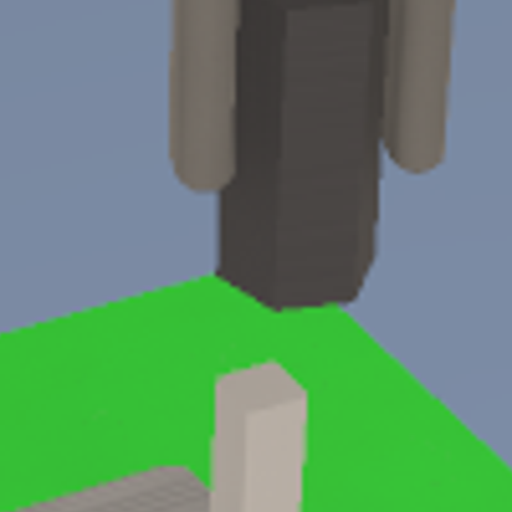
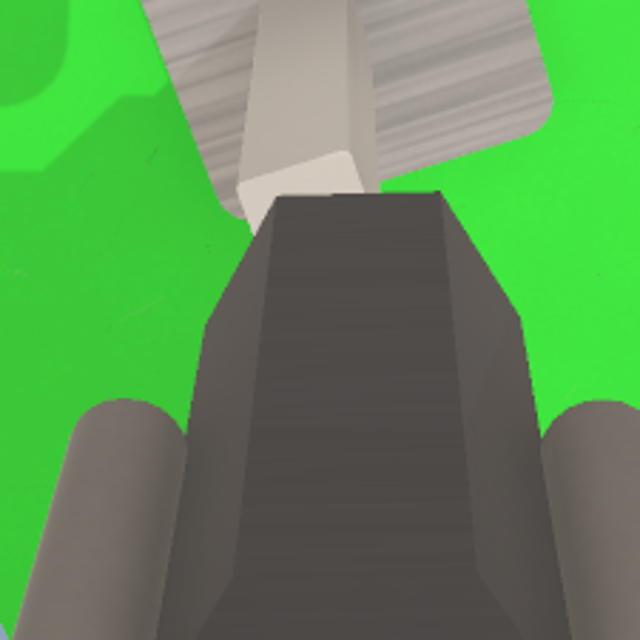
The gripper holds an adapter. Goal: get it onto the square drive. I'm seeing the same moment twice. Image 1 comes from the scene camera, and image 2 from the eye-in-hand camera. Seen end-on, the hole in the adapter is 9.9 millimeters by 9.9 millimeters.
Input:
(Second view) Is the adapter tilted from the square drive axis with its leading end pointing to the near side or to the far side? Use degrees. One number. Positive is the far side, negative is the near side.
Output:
-1
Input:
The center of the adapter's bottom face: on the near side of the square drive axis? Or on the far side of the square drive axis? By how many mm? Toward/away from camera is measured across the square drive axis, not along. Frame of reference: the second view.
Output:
Near side, 0.1 mm
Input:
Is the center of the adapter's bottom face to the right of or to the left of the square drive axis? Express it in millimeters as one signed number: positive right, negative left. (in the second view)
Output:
3.8
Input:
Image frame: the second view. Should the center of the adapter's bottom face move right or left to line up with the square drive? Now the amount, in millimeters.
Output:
Left, 3.8 mm
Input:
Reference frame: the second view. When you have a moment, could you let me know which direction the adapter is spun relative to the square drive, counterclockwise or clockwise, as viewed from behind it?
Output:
Clockwise
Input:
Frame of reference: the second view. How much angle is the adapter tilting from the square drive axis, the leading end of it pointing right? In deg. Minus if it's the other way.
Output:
1
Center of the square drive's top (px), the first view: (262, 386)
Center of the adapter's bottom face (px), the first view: (295, 268)
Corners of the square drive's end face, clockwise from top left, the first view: (214, 378), (274, 360), (309, 395), (249, 413)
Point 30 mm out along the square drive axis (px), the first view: (272, 200)
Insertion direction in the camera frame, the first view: [-0.04, 0.80, 0.59]
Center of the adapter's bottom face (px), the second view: (362, 319)
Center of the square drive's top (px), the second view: (310, 220)
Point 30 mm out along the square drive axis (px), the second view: (306, 393)
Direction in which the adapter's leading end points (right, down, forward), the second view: [0.02, -0.49, 0.87]
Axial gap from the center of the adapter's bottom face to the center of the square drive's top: 18.8 mm
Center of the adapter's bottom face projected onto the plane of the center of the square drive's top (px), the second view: (358, 219)
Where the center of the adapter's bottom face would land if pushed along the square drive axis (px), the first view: (288, 384)
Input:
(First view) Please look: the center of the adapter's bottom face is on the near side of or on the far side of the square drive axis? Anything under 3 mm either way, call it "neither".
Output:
neither
